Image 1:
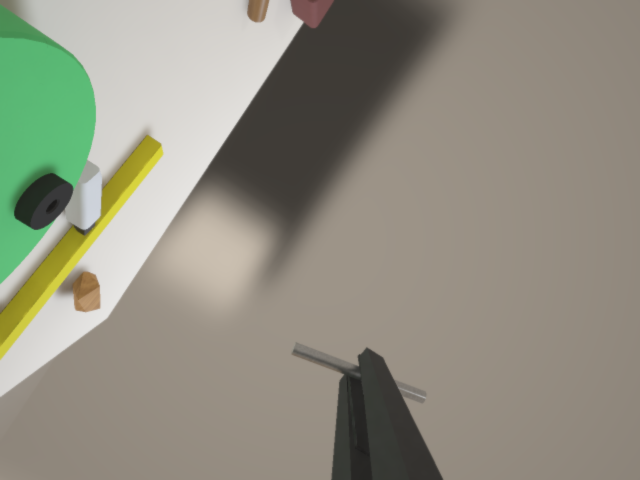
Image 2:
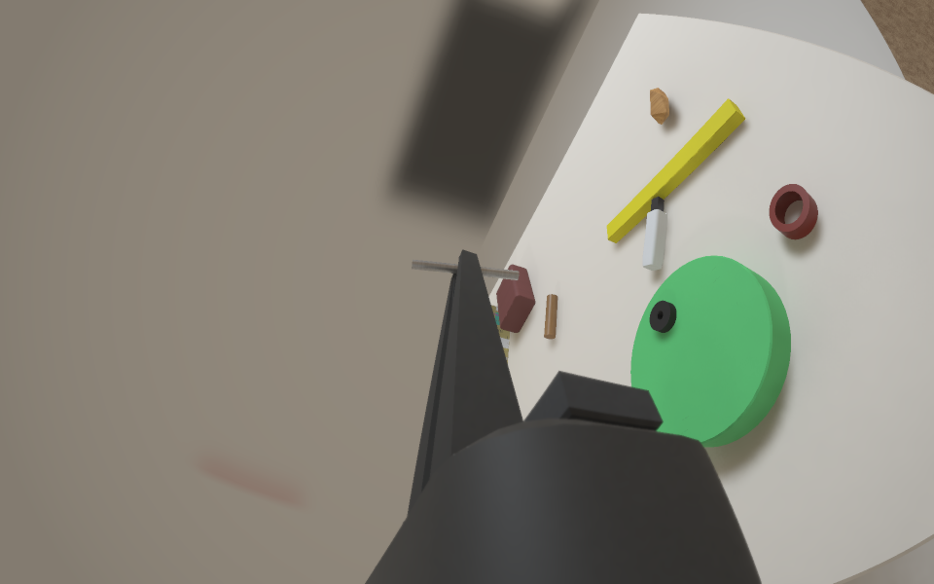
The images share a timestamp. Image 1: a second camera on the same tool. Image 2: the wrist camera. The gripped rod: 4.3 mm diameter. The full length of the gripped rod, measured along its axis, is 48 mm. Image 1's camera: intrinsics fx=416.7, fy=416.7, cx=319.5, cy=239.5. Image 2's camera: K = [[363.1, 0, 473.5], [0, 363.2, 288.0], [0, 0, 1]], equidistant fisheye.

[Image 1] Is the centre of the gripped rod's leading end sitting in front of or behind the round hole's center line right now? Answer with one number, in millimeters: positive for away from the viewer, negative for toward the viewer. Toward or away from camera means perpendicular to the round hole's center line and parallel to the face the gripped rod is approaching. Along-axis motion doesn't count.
-3
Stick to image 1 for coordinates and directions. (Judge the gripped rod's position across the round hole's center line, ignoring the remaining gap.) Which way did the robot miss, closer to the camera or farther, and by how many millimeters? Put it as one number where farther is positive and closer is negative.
-3 mm
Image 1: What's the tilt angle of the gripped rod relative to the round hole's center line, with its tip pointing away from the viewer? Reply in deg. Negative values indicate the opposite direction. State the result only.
6
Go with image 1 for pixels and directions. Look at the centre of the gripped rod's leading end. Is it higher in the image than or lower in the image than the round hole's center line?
higher
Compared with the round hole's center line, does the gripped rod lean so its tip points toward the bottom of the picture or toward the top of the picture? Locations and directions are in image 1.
down
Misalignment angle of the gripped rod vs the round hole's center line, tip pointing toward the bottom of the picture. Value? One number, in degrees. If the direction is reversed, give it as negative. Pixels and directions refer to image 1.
11
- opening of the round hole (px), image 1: (52, 206)
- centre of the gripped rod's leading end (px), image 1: (293, 348)
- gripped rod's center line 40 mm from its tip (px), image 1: (401, 389)
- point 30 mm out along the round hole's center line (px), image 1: (139, 259)
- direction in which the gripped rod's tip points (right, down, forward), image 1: [-0.92, -0.37, -0.10]
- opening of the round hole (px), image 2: (659, 315)
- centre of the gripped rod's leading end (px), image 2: (517, 275)
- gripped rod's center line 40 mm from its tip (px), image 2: (430, 266)
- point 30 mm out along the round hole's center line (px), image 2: (619, 301)
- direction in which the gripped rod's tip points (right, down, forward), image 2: [0.99, 0.10, 0.10]
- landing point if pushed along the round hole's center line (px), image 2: (658, 321)
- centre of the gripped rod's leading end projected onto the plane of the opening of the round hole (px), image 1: (52, 200)
